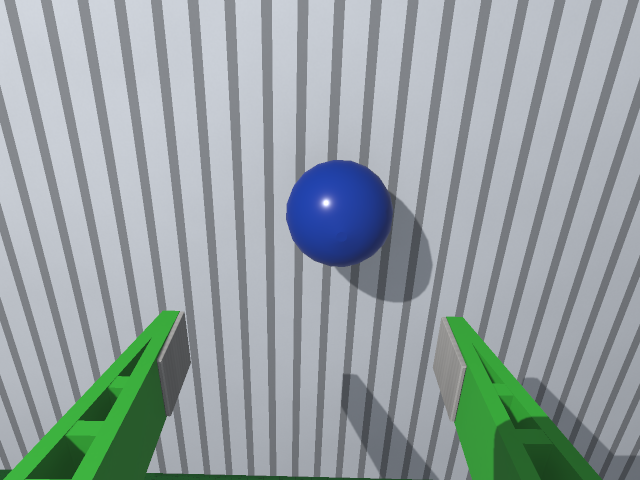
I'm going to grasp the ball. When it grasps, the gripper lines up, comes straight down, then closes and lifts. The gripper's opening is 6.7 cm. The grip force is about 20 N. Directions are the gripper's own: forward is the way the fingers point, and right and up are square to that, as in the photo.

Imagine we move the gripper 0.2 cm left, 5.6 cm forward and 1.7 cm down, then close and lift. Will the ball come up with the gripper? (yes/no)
no

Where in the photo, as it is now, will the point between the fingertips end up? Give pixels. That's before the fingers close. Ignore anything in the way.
(310, 284)

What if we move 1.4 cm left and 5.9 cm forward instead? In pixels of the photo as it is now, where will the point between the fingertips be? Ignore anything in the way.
(278, 242)

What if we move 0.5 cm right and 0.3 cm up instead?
(331, 331)

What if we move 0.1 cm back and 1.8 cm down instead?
(311, 391)

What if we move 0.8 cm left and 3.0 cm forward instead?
(290, 282)

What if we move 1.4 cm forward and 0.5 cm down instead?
(313, 325)

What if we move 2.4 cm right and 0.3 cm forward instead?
(398, 334)

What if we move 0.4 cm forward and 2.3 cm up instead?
(314, 257)
